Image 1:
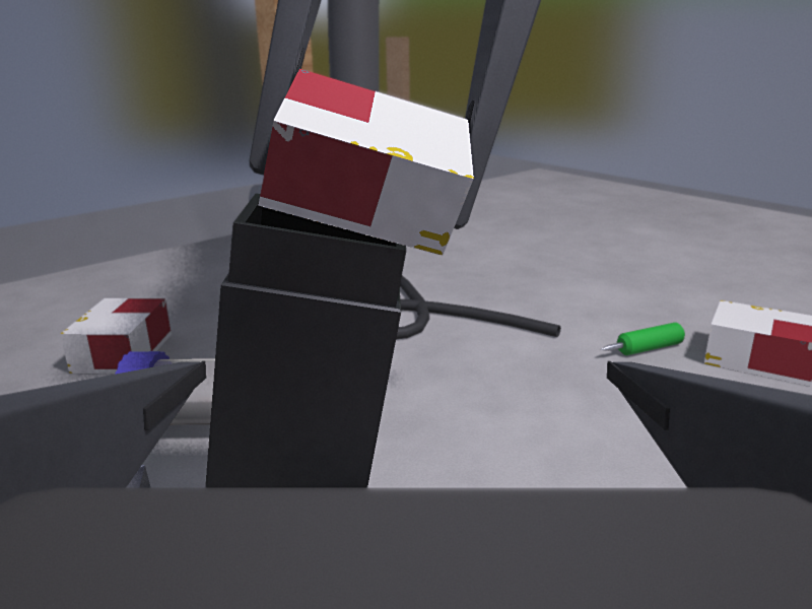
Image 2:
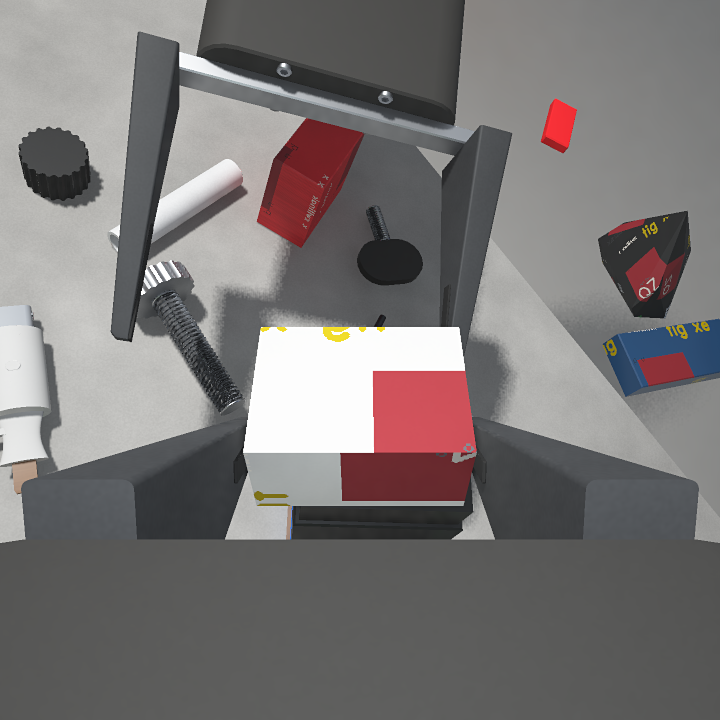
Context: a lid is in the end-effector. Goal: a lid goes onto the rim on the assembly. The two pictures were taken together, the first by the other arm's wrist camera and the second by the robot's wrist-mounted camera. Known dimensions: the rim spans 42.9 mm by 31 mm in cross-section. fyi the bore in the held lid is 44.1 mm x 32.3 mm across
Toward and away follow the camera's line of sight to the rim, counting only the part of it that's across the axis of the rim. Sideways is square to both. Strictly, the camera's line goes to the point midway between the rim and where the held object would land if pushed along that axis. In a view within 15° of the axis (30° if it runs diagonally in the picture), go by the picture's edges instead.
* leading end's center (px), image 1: (358, 197)
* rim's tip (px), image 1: (325, 219)
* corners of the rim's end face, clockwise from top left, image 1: (255, 193), (402, 217), (406, 250), (232, 222)
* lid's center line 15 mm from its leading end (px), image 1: (373, 147)
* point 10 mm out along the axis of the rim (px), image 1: (330, 183)
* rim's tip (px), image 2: (387, 448)
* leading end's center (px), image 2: (359, 442)
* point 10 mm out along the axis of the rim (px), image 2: (393, 436)
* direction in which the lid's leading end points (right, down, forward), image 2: [0.00, 0.66, 0.75]
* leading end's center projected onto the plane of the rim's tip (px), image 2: (356, 451)
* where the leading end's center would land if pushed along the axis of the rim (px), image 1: (354, 223)
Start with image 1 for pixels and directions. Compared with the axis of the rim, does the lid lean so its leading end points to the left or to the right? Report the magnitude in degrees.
6° left
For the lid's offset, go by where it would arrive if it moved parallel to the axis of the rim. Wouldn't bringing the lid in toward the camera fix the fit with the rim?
Yes
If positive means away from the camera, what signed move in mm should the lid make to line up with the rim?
-0.8 mm
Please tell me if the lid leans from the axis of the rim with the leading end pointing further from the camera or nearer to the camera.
further
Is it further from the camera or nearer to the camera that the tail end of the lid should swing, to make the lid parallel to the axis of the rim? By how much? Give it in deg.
16° further
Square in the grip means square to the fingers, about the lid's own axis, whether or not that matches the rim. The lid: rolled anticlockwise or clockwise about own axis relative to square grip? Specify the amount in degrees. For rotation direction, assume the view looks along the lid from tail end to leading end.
0°
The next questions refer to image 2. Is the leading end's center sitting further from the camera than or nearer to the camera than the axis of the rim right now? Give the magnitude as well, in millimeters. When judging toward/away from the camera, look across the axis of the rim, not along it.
3.9 mm nearer
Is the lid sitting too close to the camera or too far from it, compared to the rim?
Too close
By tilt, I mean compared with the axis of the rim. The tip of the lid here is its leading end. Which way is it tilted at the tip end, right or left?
right
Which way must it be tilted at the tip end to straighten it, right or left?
left
